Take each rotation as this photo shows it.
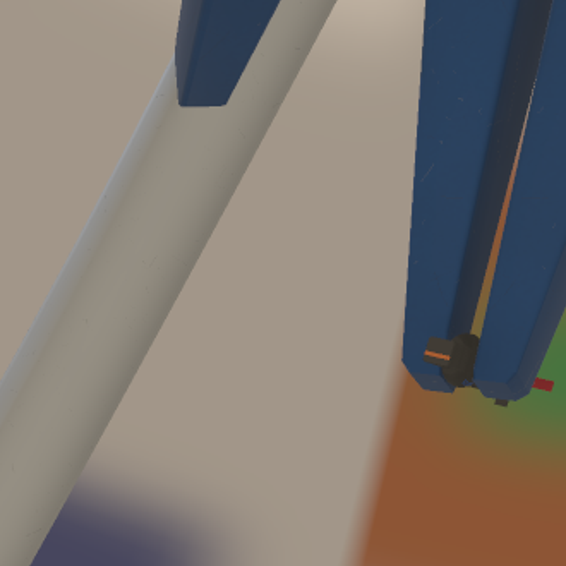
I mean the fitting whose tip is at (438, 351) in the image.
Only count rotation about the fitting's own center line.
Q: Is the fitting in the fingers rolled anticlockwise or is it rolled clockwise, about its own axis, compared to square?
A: clockwise
